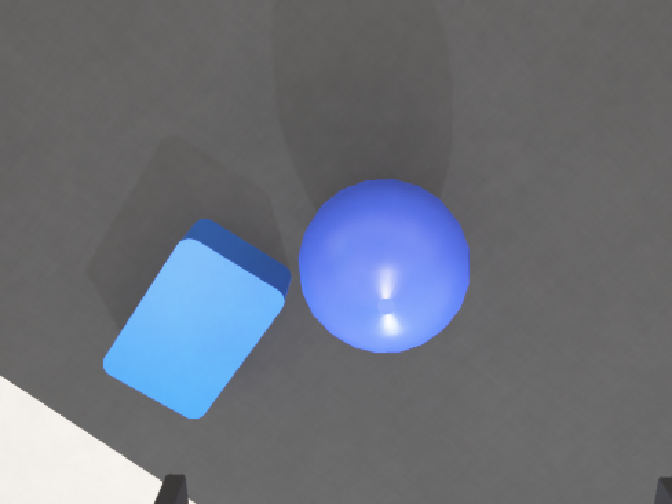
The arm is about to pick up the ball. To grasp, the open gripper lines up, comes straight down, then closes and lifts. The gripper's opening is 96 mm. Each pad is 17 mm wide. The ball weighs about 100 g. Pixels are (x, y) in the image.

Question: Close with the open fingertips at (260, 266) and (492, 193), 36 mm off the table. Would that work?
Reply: Yes.
